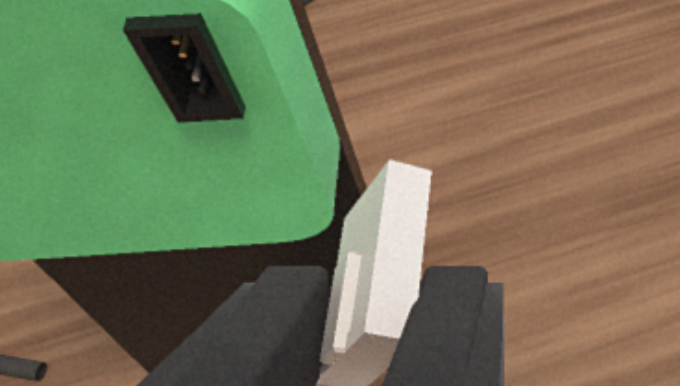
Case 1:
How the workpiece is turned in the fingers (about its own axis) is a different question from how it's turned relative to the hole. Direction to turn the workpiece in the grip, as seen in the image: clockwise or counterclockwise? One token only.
counterclockwise
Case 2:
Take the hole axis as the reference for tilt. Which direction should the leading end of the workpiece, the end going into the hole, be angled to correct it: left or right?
left
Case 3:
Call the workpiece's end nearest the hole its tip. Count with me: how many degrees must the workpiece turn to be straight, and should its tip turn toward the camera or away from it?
2 degrees, away from the camera.
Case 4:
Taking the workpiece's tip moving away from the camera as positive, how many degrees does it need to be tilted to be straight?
2°
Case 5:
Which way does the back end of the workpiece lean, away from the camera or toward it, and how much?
Away from the camera, 2 degrees.
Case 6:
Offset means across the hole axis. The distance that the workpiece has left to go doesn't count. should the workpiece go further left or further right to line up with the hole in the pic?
further left
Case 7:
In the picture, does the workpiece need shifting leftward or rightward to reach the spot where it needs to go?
It needs shifting leftward.
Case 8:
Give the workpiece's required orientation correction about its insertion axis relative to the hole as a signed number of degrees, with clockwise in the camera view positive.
-29°
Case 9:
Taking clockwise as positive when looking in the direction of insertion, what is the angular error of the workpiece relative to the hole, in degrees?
29°
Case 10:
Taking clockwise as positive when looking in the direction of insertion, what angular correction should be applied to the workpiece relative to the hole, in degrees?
-29°
